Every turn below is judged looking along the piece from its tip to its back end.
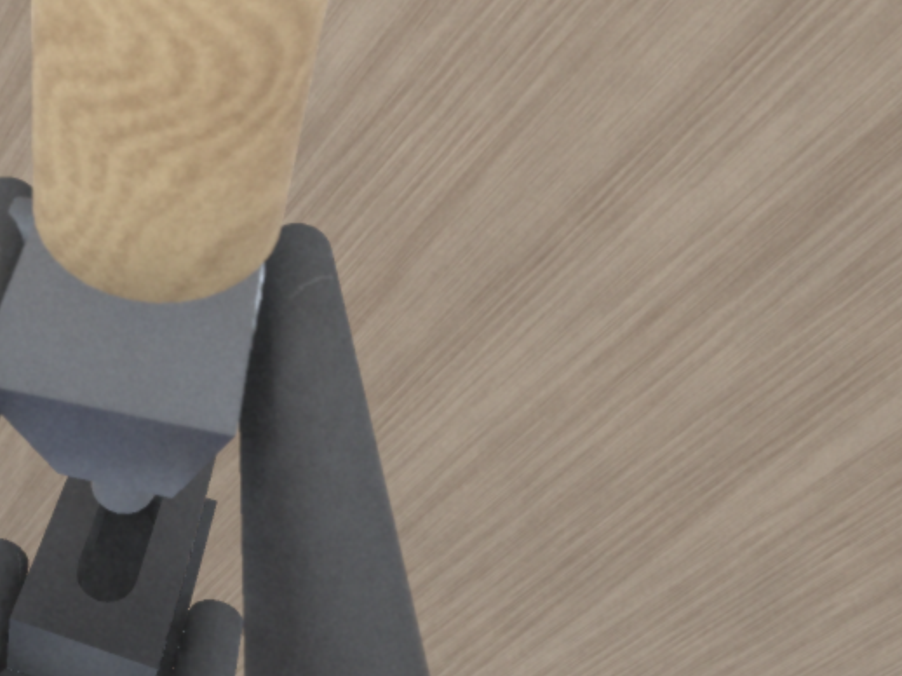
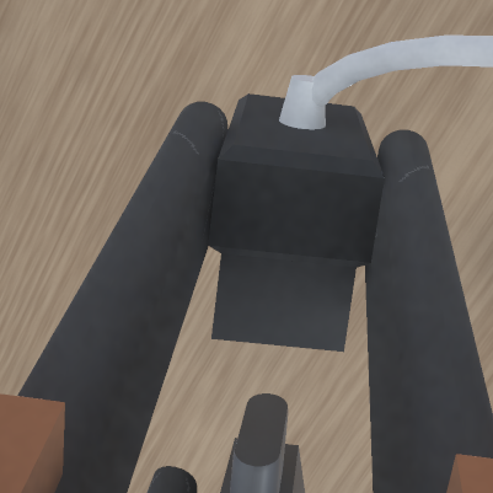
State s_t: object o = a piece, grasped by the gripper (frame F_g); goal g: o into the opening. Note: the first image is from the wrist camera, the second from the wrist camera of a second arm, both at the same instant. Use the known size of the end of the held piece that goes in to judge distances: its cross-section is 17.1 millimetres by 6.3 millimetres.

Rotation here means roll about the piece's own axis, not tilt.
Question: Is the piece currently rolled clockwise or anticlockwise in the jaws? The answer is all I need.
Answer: anticlockwise
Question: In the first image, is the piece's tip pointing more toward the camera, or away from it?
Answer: away
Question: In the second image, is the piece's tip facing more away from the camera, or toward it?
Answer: toward
